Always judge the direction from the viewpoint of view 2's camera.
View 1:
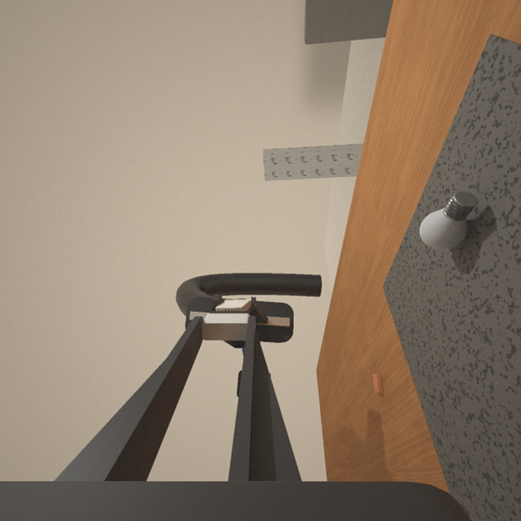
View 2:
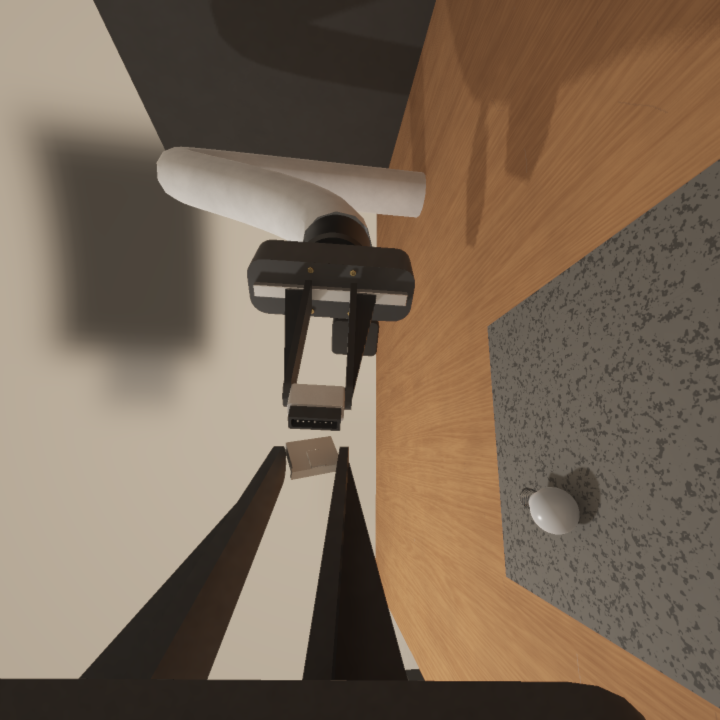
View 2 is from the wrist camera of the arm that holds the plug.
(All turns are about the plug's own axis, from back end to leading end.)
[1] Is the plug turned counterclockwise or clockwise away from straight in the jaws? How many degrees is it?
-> 14° clockwise
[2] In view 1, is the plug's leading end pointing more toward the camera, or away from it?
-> toward
